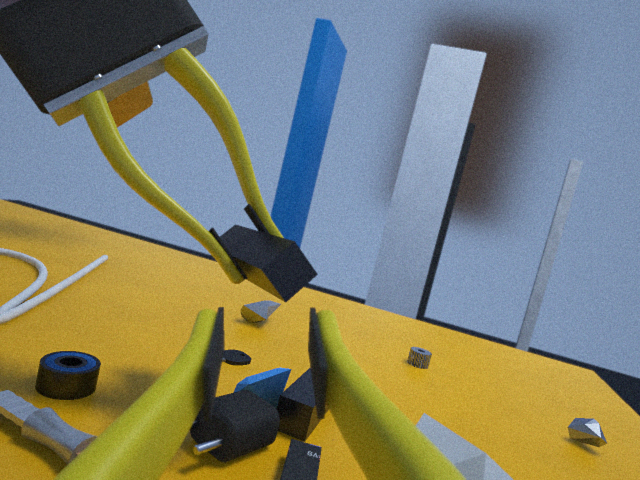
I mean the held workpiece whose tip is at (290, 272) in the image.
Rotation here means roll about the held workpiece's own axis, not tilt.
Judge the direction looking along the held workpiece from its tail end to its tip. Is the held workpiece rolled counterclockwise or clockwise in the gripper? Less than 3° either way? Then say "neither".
Clockwise
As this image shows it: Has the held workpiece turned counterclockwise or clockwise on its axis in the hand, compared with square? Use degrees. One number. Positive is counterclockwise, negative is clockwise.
+5
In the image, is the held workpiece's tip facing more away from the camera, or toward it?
Toward
